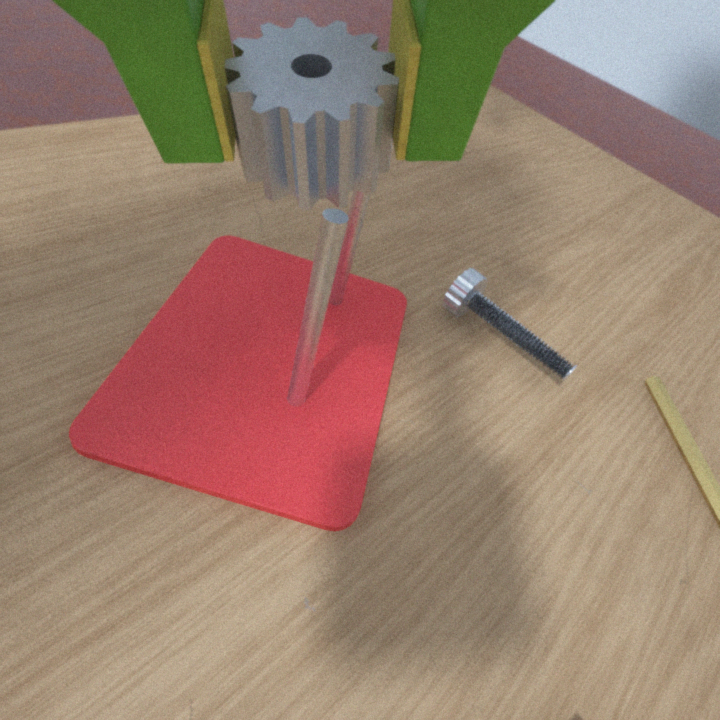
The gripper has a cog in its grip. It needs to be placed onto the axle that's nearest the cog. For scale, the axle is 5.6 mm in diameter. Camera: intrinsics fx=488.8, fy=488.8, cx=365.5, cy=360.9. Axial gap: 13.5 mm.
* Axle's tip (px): [335, 215]
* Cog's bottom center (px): [315, 156]
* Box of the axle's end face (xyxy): [322, 208, 348, 223]
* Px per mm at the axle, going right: 4.8
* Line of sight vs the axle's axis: 58 deg
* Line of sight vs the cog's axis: 51 deg
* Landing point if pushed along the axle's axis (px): [305, 219]
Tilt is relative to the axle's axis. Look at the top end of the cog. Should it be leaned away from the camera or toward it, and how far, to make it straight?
Away from the camera, 14 degrees
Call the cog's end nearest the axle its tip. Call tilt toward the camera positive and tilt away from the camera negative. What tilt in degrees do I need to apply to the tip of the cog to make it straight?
+14°
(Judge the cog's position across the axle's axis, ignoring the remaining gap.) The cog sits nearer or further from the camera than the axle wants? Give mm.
Nearer, 3.7 mm.
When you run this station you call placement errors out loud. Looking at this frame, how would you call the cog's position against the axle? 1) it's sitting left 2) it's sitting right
1
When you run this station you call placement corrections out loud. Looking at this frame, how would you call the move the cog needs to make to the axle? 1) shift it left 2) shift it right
2
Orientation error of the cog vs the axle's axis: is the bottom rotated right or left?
Right
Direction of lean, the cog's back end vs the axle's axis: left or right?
Left
